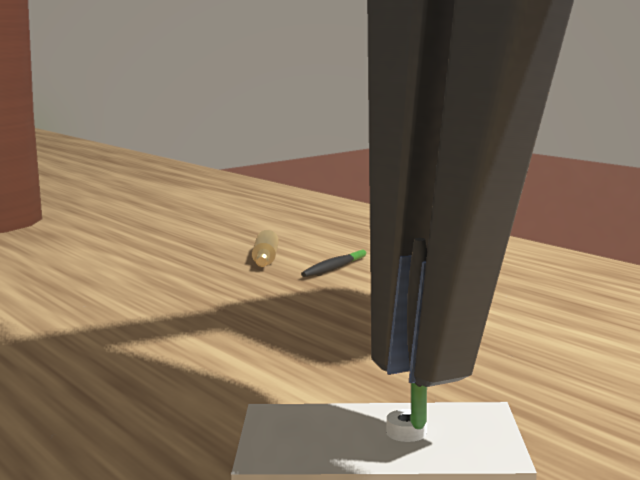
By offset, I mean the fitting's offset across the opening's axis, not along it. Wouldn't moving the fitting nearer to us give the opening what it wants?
No
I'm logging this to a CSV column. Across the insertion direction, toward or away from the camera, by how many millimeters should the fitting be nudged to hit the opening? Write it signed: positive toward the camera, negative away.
-4.9
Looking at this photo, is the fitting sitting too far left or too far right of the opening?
It's sitting too far right.
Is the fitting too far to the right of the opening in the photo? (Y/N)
Y
